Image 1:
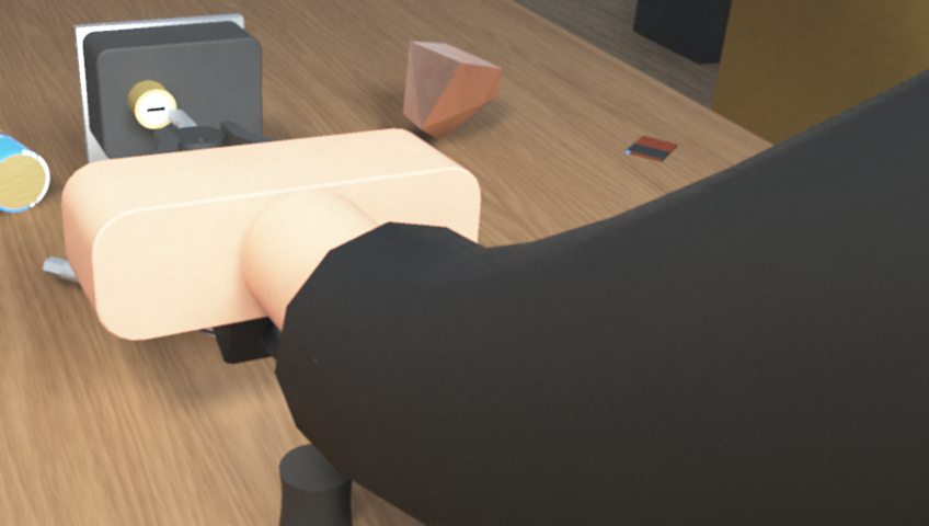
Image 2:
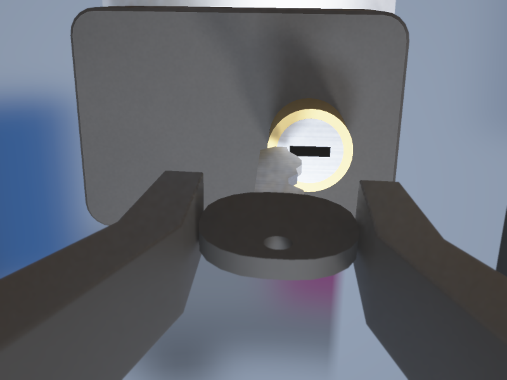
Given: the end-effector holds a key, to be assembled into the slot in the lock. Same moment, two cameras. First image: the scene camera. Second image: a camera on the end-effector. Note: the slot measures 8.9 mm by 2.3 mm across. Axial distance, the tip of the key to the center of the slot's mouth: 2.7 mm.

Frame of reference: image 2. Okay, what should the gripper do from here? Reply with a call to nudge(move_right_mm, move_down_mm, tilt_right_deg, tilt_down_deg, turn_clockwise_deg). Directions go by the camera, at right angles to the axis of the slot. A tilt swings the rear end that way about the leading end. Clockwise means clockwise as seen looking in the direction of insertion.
nudge(6.4, 0.7, 0, -3, -1)
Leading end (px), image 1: (171,111)
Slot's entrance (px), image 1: (155,109)
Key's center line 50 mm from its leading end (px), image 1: (204,146)
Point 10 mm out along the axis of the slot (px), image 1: (162,116)
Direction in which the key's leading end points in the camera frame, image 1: [-0.49, -0.41, 0.77]
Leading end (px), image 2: (280,151)
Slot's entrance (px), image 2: (309,151)
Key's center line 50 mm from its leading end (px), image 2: (277,265)
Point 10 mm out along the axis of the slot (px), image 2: (311,164)
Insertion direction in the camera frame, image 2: [0.06, -0.32, 0.94]
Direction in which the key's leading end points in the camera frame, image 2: [0.05, -0.37, 0.93]
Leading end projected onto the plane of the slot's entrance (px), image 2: (280,147)
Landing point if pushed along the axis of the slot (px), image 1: (169,109)
